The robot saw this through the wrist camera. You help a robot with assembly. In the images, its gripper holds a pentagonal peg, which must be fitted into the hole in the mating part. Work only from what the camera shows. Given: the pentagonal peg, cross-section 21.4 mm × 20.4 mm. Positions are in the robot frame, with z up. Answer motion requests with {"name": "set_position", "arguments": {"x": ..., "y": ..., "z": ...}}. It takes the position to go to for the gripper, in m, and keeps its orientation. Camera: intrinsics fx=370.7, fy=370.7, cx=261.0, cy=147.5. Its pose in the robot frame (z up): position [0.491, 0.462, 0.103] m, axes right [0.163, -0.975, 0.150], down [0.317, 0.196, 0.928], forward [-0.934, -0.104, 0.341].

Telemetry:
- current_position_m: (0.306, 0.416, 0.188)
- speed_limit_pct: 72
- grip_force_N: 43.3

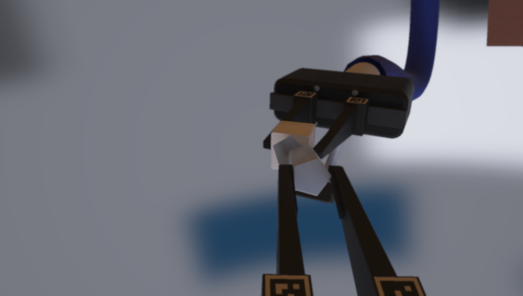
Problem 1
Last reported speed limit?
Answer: 72%
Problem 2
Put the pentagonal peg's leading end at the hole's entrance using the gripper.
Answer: {"name": "set_position", "arguments": {"x": 0.298, "y": 0.423, "z": 0.184}}
